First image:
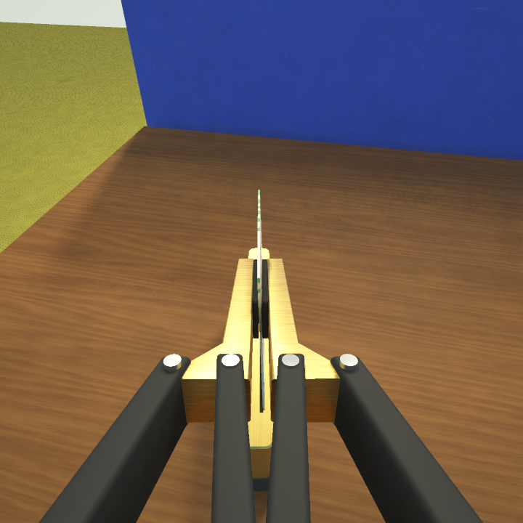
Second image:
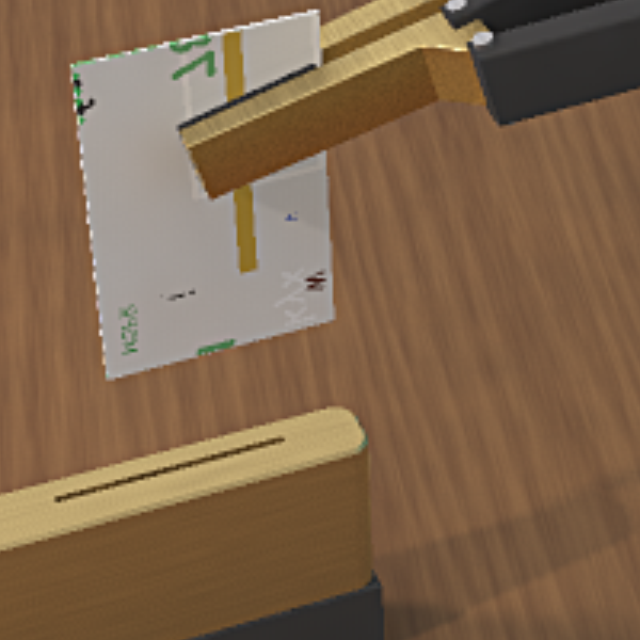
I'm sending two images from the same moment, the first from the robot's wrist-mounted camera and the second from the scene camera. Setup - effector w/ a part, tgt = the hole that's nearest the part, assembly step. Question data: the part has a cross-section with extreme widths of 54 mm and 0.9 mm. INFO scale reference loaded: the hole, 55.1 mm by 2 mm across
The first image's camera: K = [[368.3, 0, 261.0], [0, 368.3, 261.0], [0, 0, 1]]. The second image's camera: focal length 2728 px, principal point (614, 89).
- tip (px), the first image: (263, 360)
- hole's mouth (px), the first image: (261, 368)
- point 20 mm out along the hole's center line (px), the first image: (261, 349)
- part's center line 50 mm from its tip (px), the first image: (261, 294)
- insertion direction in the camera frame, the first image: [0.00, 0.74, 0.67]
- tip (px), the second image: (222, 349)
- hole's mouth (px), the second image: (171, 468)
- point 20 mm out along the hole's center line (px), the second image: (165, 402)
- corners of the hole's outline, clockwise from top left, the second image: (55, 496), (281, 436), (284, 441), (57, 502)
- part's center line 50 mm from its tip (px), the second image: (207, 174)
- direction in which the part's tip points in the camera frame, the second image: [-0.02, 0.82, 0.57]
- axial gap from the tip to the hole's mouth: 30.3 mm
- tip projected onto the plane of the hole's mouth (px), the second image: (229, 450)
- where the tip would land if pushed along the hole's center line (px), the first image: (263, 390)

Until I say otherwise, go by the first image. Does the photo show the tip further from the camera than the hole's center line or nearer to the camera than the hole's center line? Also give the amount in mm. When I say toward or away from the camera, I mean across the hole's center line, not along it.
nearer, 14.4 mm

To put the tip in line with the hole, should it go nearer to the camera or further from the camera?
further

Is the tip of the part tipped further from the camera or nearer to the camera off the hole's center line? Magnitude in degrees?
nearer, 1 deg

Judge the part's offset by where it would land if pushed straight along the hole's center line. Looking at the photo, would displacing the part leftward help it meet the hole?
Yes

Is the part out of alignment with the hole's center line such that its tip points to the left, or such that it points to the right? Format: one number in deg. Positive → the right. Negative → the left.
1

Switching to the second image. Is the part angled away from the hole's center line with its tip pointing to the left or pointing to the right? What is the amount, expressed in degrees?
0 deg

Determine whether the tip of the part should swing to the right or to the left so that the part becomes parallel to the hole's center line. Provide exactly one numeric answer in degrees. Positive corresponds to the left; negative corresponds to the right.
0

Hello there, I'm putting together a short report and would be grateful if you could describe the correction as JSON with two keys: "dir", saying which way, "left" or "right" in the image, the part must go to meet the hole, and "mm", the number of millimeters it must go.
{"dir": "left", "mm": 13.7}
